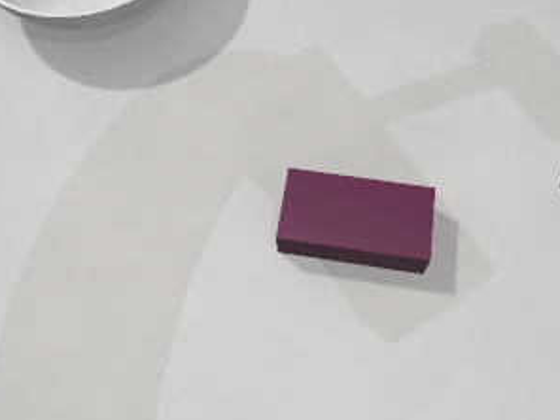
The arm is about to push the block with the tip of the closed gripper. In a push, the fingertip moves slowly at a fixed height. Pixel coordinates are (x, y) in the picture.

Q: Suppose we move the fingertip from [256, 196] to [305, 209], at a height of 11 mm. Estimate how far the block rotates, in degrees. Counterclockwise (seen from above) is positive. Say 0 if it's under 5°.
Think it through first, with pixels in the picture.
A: In the picture, it goes mostly right.
The center of mass is at [355, 220].
The push's line passes through the center of mass.
Pushing right, through the center of mass, slides it with almost no turn.
Answer: 0
